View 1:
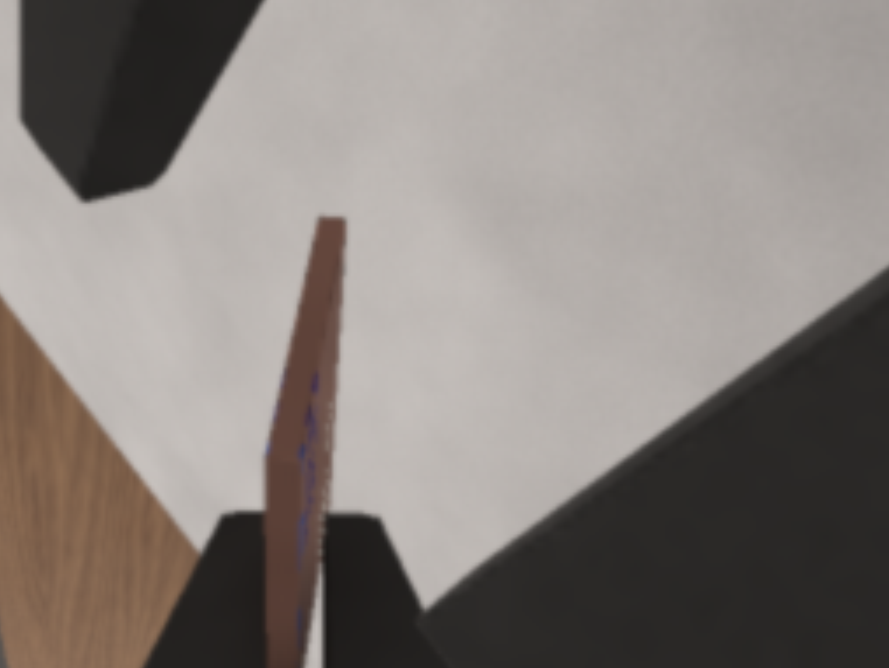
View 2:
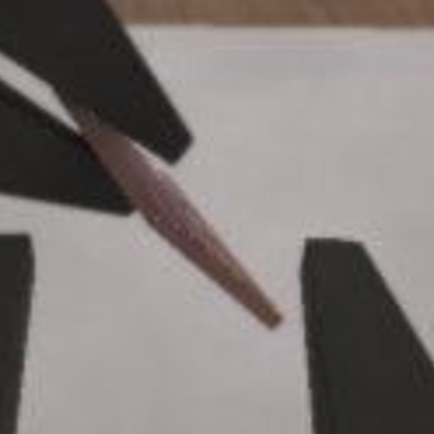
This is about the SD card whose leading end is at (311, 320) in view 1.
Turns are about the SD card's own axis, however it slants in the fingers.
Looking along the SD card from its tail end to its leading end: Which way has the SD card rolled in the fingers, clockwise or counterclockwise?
counterclockwise
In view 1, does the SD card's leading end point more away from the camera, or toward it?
toward
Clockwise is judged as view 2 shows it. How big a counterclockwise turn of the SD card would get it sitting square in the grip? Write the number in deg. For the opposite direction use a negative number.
7
